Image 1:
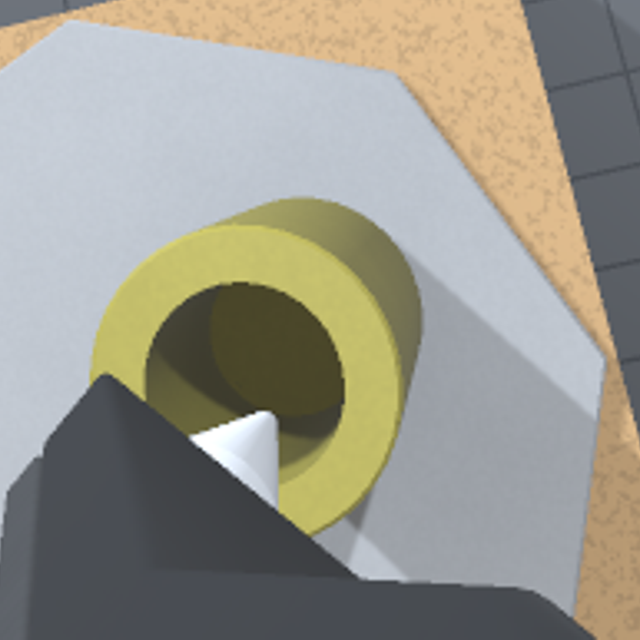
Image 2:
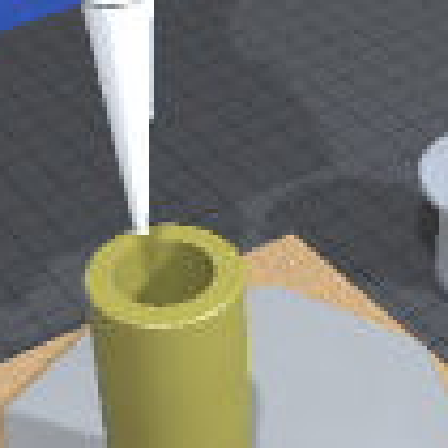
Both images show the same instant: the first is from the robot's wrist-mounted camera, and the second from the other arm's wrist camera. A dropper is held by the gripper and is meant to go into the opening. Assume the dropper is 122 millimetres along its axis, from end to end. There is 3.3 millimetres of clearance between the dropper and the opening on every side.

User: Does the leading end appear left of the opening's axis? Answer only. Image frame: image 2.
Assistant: yes
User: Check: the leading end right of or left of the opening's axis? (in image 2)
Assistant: left
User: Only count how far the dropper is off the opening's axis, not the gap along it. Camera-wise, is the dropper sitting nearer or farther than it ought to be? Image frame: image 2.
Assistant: farther
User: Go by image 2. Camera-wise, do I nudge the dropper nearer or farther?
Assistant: nearer
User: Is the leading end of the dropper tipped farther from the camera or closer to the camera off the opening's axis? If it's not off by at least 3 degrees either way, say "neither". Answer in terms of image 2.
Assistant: neither
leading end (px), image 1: (264, 424)
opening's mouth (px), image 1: (243, 385)
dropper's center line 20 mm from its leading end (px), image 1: (235, 467)
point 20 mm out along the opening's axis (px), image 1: (212, 420)
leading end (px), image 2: (141, 231)
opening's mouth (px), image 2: (163, 272)
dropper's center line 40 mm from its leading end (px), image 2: (118, 11)
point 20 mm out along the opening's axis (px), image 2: (154, 172)
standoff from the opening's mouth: 8 mm
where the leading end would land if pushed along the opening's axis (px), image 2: (145, 269)
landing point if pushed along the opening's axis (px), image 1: (274, 411)
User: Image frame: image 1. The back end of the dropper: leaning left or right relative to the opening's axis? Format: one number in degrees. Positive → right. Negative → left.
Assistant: 0
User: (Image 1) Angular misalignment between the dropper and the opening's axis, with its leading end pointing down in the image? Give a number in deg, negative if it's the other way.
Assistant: 0
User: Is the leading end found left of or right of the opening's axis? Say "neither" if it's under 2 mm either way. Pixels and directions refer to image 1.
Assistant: right
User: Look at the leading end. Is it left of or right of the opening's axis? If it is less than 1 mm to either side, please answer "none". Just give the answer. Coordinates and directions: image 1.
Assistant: right
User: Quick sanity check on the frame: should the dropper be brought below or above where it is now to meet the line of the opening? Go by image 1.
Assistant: Above
